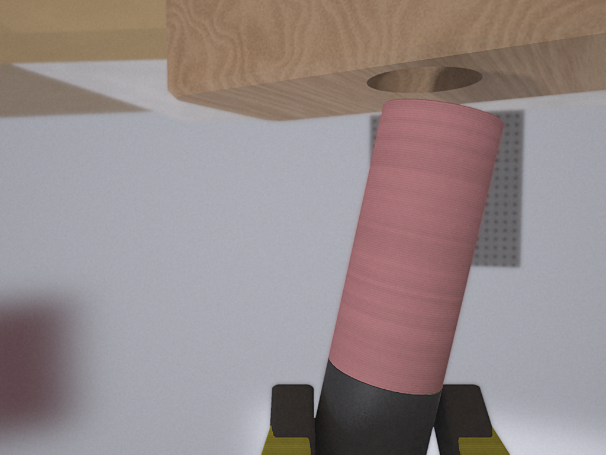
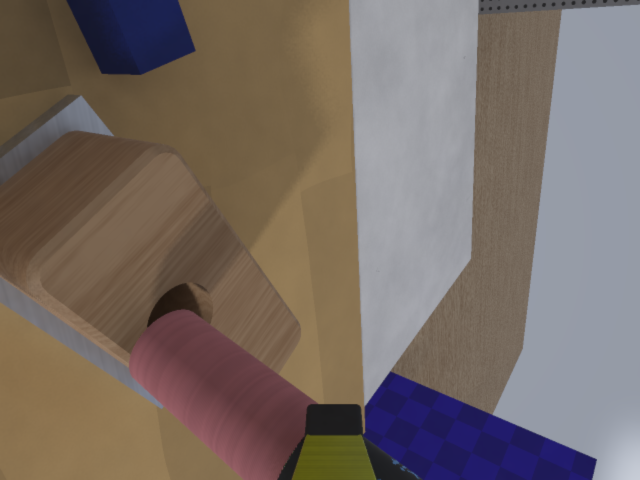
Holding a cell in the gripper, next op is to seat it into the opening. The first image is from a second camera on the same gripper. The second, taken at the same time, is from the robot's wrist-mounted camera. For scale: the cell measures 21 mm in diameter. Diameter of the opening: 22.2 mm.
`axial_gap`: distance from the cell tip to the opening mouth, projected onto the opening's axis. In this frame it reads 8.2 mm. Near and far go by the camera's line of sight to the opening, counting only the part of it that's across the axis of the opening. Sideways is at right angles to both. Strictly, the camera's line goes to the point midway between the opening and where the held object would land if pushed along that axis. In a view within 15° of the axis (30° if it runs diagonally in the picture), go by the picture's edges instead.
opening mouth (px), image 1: [423, 81]
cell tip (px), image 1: [442, 114]
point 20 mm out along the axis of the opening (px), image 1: [421, 182]
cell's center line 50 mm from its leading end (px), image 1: [380, 385]
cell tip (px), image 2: [165, 345]
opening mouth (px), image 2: [182, 320]
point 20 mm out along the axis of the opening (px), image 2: [229, 344]
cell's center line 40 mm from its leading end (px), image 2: [281, 439]
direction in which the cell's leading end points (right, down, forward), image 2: [-0.79, -0.40, 0.46]
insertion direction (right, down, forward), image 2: [-0.81, -0.21, 0.55]
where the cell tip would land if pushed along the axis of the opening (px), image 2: [147, 335]
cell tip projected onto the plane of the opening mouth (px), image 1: [442, 66]
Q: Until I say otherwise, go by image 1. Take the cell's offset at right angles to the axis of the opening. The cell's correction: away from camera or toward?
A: Away from the camera.
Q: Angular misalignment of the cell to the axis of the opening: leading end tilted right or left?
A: right
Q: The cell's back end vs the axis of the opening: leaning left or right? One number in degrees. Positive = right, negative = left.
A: -12
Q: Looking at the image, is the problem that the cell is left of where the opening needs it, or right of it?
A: It's right of it.
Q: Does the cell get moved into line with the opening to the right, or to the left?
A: left
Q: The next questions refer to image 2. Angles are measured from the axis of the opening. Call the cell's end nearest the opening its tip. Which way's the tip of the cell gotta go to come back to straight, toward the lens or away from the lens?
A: Away
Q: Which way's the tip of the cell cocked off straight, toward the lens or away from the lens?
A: Toward
